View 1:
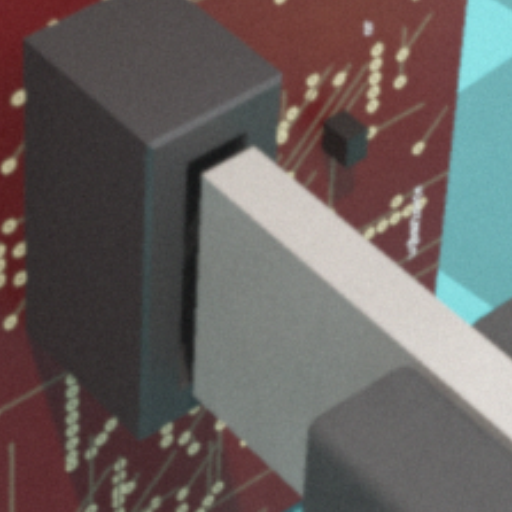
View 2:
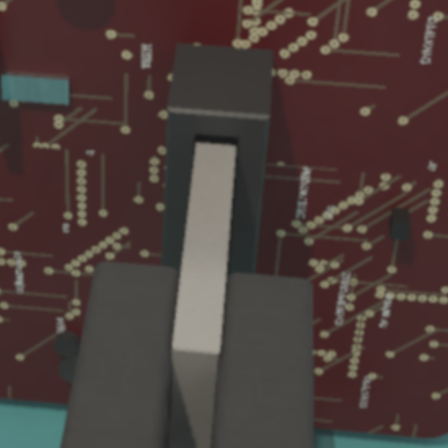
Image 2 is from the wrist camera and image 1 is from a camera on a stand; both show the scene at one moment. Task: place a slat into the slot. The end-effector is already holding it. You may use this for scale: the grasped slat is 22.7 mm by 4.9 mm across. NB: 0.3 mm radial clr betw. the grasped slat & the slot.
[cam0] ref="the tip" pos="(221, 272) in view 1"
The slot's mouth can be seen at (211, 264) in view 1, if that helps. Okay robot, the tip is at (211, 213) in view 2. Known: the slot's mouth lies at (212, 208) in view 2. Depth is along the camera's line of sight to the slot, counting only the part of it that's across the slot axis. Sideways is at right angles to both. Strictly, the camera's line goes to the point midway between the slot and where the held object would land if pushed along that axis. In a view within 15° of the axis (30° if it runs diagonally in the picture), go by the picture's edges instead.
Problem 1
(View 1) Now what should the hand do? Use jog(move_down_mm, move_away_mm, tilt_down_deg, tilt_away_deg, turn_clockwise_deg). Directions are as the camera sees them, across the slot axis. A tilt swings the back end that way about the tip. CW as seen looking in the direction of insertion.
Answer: jog(0.0, 0.0, 0, 0, 0)
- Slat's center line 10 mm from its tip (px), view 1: (309, 350)
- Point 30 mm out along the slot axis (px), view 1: (491, 510)
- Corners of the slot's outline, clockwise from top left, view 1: (188, 164), (245, 133), (233, 357), (179, 389)
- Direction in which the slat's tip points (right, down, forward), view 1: [-0.64, -0.47, 0.61]
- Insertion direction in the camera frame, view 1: [-0.64, -0.47, 0.61]
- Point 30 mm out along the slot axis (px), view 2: (195, 381)
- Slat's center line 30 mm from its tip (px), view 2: (194, 389)
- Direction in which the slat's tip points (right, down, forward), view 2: [0.11, -0.59, 0.80]
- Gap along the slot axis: 1.1 mm
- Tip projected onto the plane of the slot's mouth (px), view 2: (212, 208)
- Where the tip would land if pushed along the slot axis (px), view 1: (211, 264)
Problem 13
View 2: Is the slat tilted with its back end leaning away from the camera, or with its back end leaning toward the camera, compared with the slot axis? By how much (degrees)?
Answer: 0°
